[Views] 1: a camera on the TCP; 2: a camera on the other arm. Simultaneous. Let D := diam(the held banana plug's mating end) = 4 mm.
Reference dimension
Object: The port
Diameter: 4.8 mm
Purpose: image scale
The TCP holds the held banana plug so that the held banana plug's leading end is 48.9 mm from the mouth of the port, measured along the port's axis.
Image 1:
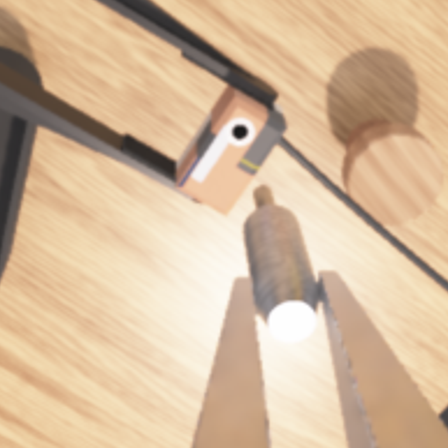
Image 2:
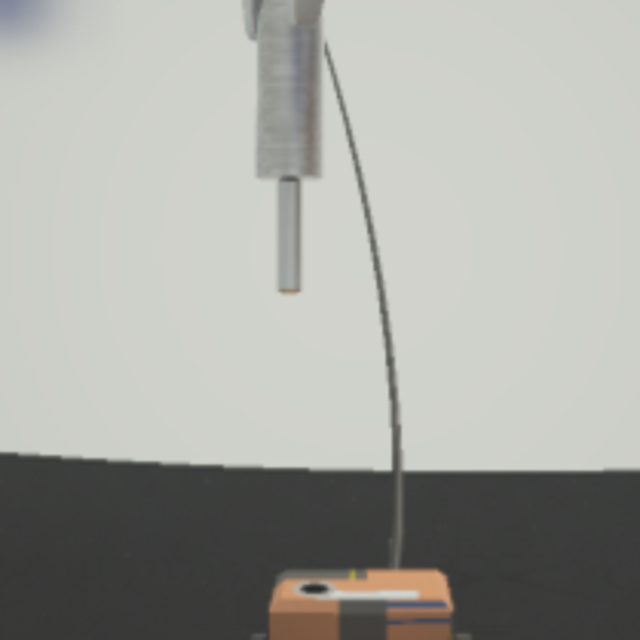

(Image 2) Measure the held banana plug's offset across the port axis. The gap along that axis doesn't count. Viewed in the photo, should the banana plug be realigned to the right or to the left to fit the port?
Right
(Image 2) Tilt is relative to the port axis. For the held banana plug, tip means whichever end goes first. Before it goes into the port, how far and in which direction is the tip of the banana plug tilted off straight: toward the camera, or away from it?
2° toward the camera
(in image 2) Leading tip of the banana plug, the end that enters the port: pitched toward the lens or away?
Toward the lens
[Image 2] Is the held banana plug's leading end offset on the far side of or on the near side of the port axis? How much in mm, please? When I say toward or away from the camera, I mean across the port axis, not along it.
far side, 1.1 mm
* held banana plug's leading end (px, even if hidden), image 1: (262, 192)
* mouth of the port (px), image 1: (240, 131)
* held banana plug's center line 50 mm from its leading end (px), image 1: (291, 321)
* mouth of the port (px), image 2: (314, 589)
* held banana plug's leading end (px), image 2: (289, 292)
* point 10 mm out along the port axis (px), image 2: (314, 532)
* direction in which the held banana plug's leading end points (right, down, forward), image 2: [0.00, 1.00, 0.00]
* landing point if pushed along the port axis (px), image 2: (293, 586)
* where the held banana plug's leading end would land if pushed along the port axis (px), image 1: (250, 122)
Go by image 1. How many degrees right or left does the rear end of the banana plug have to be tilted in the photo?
2° left.
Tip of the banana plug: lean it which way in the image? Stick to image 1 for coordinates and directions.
Right
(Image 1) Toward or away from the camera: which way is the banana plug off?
Toward the camera
